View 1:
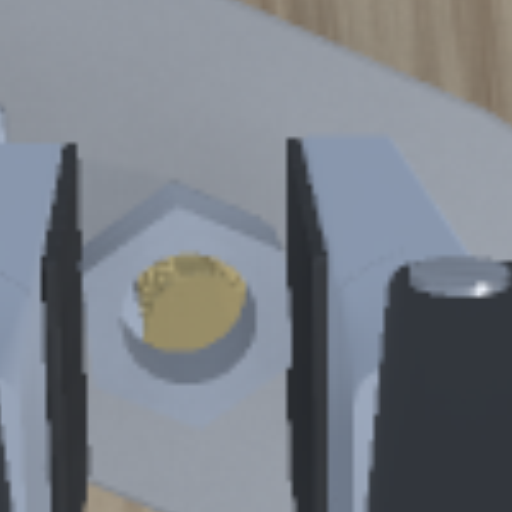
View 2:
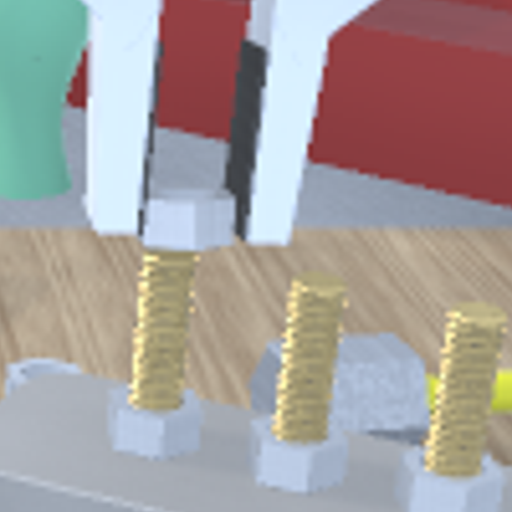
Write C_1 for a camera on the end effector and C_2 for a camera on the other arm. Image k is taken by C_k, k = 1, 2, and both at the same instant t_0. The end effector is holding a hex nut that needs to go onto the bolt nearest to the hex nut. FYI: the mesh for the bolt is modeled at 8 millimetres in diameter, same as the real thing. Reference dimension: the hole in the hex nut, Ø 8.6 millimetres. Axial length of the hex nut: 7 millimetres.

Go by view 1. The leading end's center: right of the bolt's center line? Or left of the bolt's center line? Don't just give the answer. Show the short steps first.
Leading end at [180, 289], bolt at [201, 328]
Gap along the axis ≈ 2.9 mm
Pushed straight on, it lands at [179, 283]
Its miss has a component of 22.1 px left
Scale that way ≈ 14.81 px/mm
Offset = 22.1 / 14.81 = 1.5 mm
Final answer: Left
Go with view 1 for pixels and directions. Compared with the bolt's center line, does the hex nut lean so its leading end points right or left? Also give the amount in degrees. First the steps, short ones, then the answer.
Leading end at [180, 289]
10 mm back along its center line: [193, 335]
If it were straight, that would be at [186, 312]
The difference has a component of 7.1 px right
At about 16.24 px/mm, that's 7.1 / 16.24 = 0.4 mm
Its back end leans asin(0.4 / 10) = 2° that way, so its leading end points left
Final answer: Left, 2 degrees
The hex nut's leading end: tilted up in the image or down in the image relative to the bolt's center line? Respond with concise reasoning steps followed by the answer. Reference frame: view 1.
Leading end at [180, 289]
10 mm back along its center line: [193, 335]
If it were straight, that would be at [186, 312]
The difference has a component of 22.8 px down in the image
At about 16.05 px/mm, that's 22.8 / 16.05 = 1.4 mm
Its back end leans asin(1.4 / 10) = 8° that way, so its leading end points up in the image
Final answer: Up
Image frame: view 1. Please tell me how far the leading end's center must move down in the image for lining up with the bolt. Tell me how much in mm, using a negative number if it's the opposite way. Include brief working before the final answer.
Leading end at [180, 289], bolt at [201, 328]
Gap along the axis ≈ 2.9 mm
Pushed straight on, it lands at [179, 283]
Its miss has a component of 45.4 px up in the image
Scale that way ≈ 14.65 px/mm
Offset = 45.4 / 14.65 = 3.1 mm
Final answer: 3.1
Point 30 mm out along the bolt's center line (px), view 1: [225, 417]
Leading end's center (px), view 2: [183, 241]
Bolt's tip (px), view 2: [170, 252]
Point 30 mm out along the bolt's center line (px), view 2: [190, 47]
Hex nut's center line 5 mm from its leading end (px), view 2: [185, 206]
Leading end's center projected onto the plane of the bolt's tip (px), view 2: [181, 260]
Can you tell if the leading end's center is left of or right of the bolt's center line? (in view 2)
Right
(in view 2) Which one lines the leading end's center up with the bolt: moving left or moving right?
Left
